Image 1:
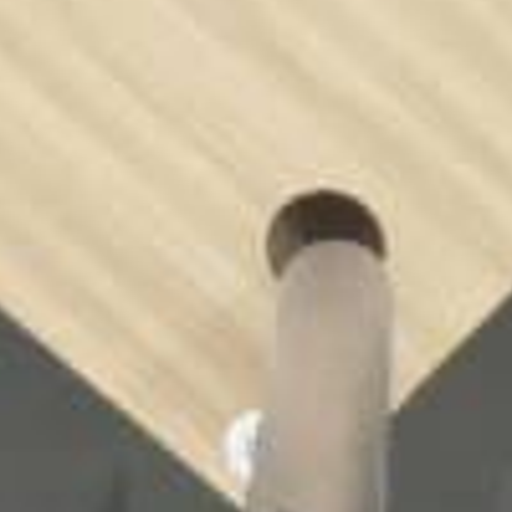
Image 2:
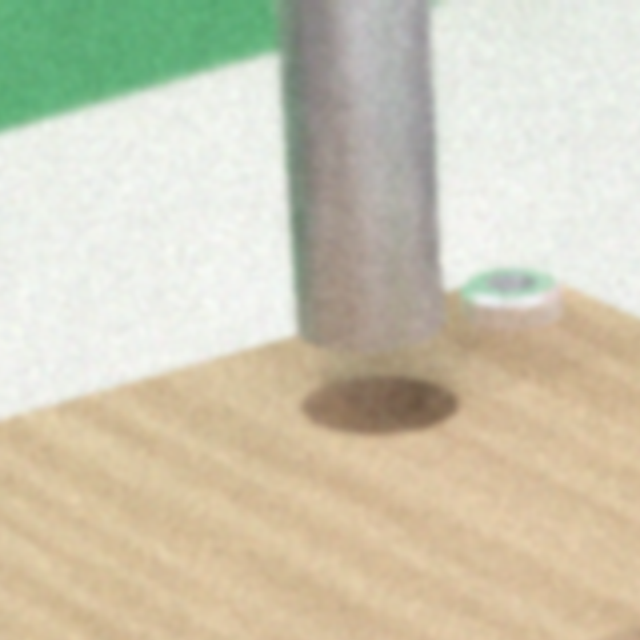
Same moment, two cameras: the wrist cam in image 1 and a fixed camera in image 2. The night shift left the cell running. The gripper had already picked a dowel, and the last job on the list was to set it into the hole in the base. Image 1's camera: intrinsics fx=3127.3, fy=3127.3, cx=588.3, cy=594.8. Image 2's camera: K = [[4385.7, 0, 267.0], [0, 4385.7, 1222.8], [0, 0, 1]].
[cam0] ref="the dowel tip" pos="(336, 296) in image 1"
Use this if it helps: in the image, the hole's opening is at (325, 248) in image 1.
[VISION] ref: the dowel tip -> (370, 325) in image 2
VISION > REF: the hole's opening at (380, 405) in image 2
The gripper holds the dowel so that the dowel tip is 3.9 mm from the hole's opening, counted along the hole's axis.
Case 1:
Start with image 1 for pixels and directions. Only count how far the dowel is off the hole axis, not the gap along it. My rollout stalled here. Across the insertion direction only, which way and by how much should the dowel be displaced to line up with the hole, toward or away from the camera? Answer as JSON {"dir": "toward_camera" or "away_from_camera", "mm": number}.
{"dir": "toward_camera", "mm": 2.2}

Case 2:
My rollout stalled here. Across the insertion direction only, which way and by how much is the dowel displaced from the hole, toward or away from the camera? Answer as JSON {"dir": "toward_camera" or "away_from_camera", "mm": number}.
{"dir": "away_from_camera", "mm": 2.2}

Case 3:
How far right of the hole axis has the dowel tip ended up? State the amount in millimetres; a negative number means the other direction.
1.5

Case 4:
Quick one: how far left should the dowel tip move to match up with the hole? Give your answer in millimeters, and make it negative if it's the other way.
1.5

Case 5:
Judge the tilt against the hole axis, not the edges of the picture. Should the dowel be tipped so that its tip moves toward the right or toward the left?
Its tip should move toward the right.

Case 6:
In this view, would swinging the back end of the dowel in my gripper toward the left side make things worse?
No

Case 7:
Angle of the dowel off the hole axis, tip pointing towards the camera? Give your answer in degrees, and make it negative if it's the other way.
-1
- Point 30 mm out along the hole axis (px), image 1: (297, 384)
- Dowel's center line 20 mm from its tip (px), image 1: (327, 386)
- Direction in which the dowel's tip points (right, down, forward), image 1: [-0.04, -0.40, 0.92]
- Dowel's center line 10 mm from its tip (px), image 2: (361, 157)
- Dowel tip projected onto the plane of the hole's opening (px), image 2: (371, 388)
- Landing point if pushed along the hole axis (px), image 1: (339, 279)

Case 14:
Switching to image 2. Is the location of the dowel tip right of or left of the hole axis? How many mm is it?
0.5 mm left
